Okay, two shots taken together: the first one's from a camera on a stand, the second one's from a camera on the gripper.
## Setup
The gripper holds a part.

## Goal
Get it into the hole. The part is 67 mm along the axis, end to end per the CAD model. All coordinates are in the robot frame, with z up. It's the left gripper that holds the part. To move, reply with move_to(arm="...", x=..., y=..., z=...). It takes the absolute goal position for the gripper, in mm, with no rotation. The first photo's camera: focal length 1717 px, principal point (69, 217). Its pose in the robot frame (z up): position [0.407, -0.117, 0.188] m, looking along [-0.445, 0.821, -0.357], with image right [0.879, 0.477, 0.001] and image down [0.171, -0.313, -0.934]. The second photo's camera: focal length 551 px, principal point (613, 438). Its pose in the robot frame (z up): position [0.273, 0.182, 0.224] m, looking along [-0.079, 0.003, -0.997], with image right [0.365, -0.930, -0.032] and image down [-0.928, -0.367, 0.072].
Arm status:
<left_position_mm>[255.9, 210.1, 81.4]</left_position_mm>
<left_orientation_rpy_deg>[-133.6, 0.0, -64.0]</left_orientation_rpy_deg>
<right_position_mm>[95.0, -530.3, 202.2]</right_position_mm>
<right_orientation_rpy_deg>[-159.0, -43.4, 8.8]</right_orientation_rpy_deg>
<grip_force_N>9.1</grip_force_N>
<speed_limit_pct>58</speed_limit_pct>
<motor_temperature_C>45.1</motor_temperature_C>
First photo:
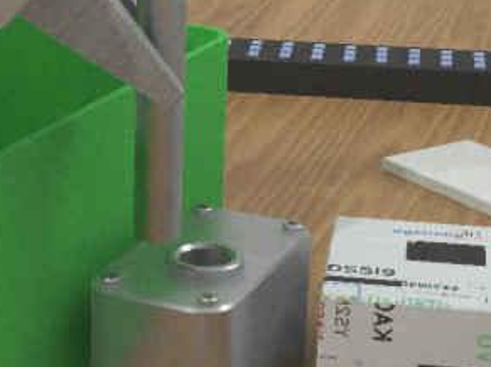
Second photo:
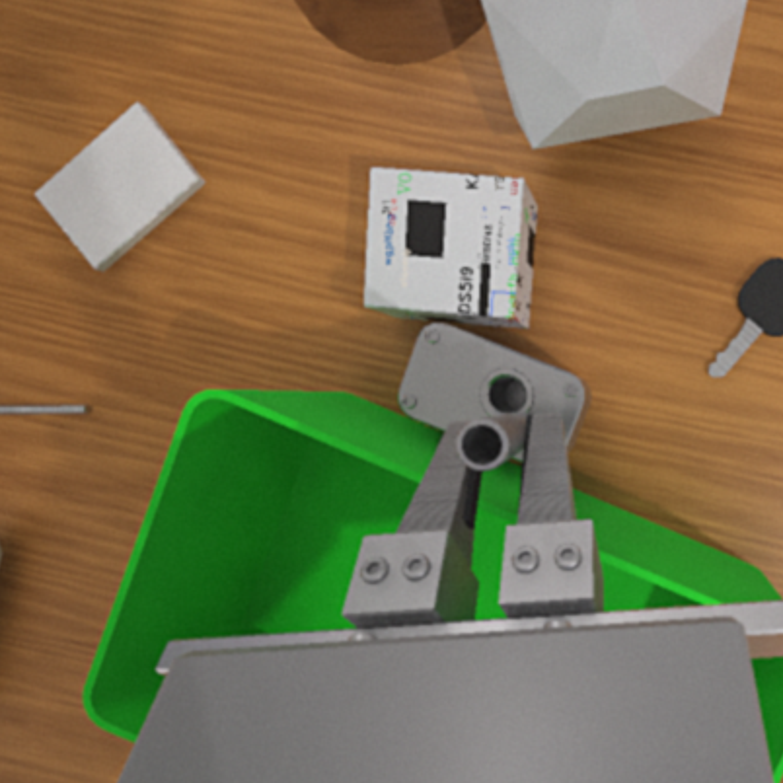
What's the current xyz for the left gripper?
[255.9, 210.1, 81.4]

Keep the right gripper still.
move_to(arm="right", x=95.0, y=-530.3, z=202.2)
